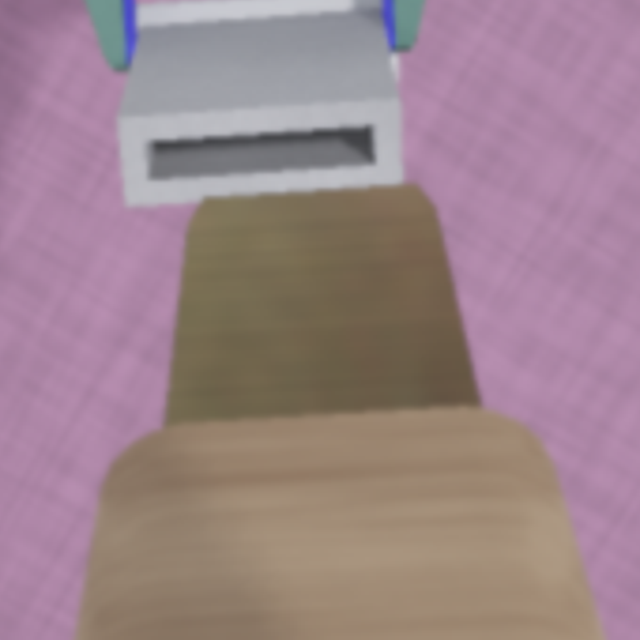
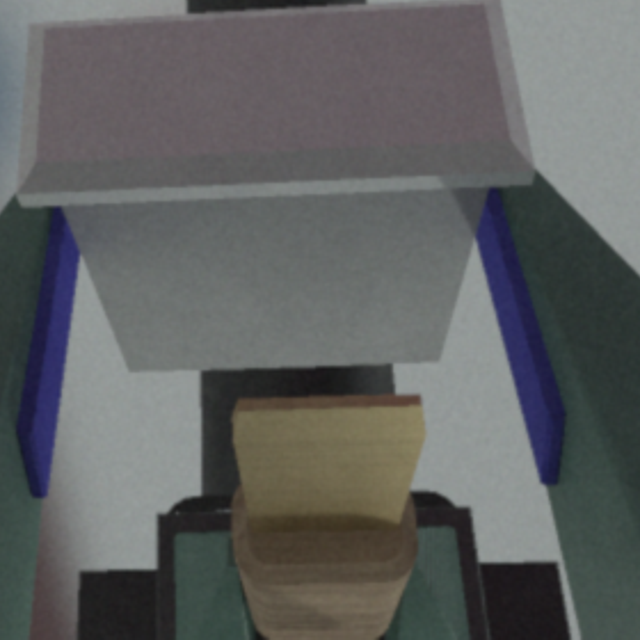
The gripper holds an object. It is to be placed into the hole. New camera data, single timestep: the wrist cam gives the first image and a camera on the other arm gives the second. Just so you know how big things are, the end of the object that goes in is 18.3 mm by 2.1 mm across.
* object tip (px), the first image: x=310, y=196
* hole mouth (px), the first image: x=260, y=153
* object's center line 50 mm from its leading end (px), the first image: x=325, y=481
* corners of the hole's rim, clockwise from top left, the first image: x=144, y=140, x=375, y=124, x=377, y=165, x=147, y=181
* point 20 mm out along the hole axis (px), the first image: x=259, y=229
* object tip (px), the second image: x=329, y=402
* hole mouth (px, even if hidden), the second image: x=279, y=317
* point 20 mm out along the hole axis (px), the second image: x=284, y=390
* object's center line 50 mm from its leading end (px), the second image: x=324, y=515
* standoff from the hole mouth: 0.018 m
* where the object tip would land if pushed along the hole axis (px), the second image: x=332, y=337
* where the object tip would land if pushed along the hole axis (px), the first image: x=306, y=130
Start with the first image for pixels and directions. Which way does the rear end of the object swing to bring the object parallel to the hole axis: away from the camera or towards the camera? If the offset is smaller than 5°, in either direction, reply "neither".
neither
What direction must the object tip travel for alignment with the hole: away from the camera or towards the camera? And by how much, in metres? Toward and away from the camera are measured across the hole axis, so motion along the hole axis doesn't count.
away, 0.002 m
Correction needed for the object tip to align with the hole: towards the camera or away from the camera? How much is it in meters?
away, 0.002 m
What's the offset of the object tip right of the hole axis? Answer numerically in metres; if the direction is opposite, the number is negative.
0.004
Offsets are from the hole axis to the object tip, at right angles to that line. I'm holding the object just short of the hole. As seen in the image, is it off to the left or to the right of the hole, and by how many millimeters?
To the right, 4 mm
